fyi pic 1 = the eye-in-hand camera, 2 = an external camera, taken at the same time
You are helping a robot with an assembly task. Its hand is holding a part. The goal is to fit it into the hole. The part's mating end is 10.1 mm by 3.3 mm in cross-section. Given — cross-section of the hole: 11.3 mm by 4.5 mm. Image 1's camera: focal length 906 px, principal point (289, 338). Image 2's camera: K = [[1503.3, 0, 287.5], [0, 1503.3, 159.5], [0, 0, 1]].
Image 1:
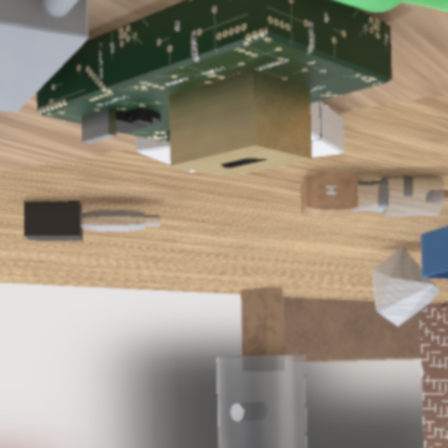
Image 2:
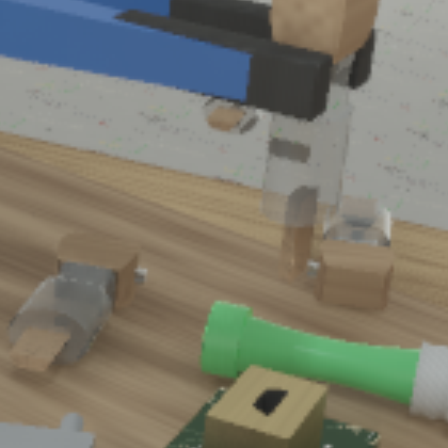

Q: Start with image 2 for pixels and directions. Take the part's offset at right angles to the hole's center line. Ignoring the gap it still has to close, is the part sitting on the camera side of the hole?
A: No

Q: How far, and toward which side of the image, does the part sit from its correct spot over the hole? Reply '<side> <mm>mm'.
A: right 1.0mm

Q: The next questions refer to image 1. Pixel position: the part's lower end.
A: (258, 288)

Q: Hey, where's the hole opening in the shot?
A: (240, 162)

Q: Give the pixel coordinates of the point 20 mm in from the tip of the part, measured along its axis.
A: (260, 390)

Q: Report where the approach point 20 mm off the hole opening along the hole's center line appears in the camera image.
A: (243, 262)

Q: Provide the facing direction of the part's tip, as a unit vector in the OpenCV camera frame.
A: [-0.03, -1.00, 0.03]

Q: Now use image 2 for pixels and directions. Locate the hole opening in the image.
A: (269, 400)

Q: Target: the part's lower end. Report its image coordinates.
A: (291, 272)

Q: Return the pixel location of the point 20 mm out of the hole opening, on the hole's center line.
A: (281, 307)

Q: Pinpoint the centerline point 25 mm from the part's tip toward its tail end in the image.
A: (307, 149)

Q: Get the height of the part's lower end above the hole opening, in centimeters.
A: 2.56 cm

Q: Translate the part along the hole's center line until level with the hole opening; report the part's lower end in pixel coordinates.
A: (275, 391)

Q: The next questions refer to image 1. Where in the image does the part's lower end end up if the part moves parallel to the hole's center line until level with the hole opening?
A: (255, 159)

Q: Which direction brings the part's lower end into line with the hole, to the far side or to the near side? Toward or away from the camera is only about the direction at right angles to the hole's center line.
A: Far side

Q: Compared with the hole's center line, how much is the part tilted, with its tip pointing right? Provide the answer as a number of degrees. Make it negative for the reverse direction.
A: 0
